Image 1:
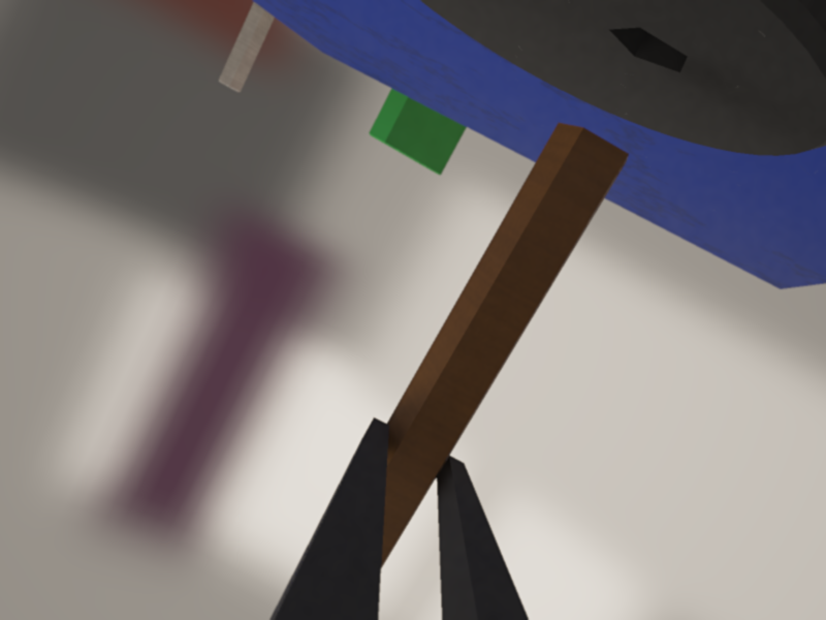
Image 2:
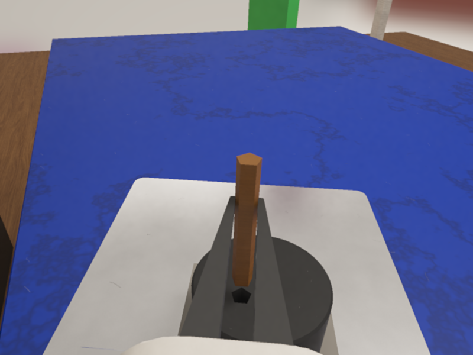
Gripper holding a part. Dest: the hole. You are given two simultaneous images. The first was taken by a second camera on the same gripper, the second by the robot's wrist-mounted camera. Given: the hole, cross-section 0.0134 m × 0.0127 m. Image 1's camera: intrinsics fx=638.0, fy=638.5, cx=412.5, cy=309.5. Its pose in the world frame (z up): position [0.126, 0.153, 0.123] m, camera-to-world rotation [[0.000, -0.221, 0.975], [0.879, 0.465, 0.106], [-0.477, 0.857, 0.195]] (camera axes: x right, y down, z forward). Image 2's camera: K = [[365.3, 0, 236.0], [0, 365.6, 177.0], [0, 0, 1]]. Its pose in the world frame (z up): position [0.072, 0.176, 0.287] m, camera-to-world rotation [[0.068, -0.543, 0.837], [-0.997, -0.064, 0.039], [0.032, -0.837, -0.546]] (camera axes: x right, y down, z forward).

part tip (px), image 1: (596, 141)
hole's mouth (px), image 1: (649, 48)
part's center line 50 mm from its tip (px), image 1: (443, 402)
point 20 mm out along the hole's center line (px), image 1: (581, 165)
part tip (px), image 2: (241, 279)
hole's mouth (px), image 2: (241, 295)
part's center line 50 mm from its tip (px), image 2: (245, 218)
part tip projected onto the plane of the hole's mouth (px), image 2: (240, 295)
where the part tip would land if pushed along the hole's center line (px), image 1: (650, 49)

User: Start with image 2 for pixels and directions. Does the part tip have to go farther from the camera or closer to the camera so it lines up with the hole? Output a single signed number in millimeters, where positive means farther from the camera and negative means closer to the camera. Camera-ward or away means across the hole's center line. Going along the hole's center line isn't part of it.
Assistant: 0.0

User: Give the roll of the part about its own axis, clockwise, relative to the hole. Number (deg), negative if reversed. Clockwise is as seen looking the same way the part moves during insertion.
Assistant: 0

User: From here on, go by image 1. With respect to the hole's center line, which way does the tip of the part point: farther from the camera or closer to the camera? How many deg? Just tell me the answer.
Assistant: 0°

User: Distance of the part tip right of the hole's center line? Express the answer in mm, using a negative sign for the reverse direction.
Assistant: 0.1

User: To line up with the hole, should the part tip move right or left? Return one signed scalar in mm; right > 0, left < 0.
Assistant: -0.1
